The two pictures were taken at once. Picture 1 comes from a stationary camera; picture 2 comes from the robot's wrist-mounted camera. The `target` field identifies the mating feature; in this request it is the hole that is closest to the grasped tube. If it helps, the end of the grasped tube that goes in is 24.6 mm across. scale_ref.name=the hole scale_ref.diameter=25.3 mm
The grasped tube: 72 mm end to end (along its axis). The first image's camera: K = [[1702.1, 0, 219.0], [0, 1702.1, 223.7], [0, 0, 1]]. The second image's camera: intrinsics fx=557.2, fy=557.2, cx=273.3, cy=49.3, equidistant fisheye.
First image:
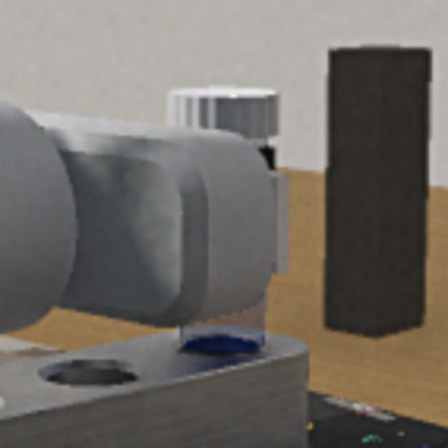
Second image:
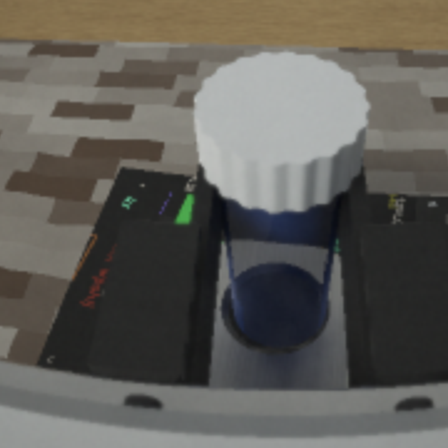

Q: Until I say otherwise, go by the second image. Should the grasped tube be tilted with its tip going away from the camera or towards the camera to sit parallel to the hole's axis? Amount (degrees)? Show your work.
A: If it were straight, the grasped tube would be seen about 29° from end-on
It's seen about 29° from end-on
Its tail end leans 29 - 29 = 0°
=> 0 degrees
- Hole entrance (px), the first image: [220, 344]
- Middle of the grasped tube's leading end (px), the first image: [222, 345]
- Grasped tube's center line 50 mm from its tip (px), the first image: [223, 171]
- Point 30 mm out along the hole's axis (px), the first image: [221, 241]
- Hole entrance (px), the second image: [275, 306]
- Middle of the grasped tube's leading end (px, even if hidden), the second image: [279, 308]
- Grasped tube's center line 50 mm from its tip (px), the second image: [281, 187]
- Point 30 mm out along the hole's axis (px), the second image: [275, 242]
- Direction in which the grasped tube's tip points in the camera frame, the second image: [0.00, 0.83, 0.56]
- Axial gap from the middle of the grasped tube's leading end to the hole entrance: 0.2 mm
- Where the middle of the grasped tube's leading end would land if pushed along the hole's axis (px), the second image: [279, 308]
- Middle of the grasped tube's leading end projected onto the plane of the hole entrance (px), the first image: [222, 346]
